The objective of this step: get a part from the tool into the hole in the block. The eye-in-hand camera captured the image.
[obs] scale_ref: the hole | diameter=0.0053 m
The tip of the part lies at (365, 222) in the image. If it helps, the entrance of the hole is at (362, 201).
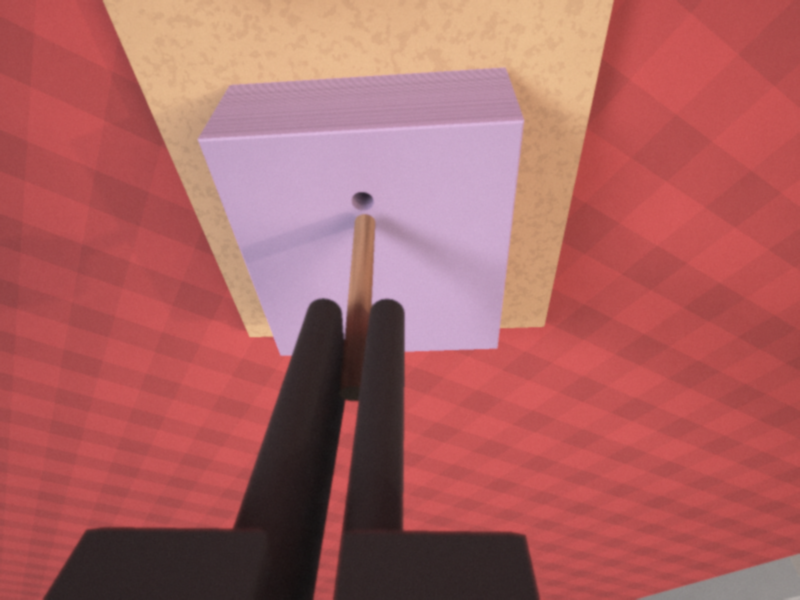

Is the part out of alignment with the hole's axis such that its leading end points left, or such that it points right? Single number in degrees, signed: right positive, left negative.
-1
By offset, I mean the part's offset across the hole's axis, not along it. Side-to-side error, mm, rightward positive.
1.1 mm
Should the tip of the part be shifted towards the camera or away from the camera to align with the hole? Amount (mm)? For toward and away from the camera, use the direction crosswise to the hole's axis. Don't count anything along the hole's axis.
towards, 3.6 mm
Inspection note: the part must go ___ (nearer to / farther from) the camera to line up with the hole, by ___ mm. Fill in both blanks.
Nearer to, 3.6 mm
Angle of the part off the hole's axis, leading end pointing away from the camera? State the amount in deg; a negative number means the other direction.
-1
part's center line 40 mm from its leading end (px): (355, 363)
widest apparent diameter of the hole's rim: 23 px
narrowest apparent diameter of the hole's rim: 19 px
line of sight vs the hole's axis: 35°
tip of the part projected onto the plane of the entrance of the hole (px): (365, 214)
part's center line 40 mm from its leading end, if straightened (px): (351, 359)
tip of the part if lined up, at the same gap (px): (361, 209)
